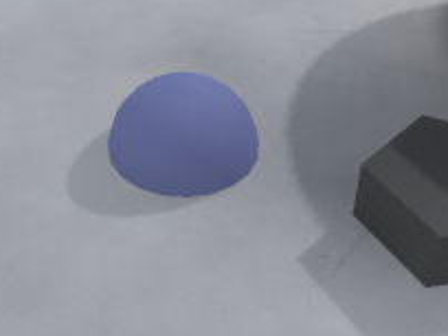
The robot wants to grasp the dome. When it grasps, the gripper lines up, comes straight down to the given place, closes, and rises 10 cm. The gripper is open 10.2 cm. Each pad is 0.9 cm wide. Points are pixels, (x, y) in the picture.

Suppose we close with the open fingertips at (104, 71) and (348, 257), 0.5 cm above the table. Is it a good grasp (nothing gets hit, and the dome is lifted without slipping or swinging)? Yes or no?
Yes
